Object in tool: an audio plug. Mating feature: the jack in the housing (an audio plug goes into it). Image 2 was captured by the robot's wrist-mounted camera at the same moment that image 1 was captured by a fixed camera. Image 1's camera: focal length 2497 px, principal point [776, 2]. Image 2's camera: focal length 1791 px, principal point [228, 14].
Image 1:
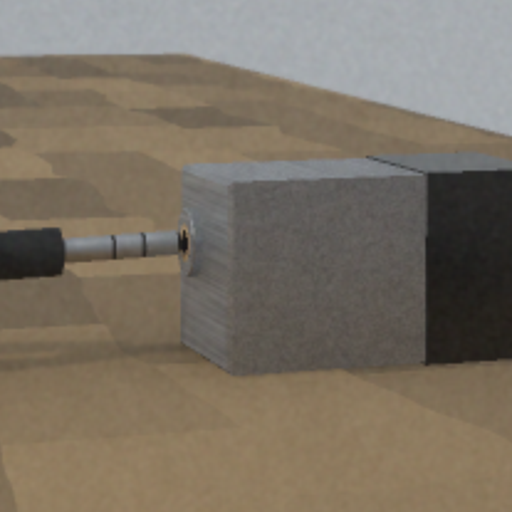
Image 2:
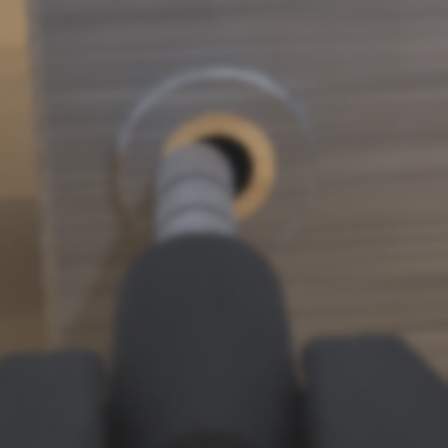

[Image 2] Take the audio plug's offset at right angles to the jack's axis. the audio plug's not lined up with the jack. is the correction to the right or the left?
to the right
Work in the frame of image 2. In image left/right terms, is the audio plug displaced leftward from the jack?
Yes
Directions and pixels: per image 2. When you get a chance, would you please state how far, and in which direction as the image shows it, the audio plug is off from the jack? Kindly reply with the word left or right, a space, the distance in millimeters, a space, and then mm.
left 2.1 mm
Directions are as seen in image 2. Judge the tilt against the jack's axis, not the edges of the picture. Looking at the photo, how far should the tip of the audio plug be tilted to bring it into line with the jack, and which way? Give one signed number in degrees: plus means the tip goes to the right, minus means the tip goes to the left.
-3°
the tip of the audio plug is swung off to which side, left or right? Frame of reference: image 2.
right
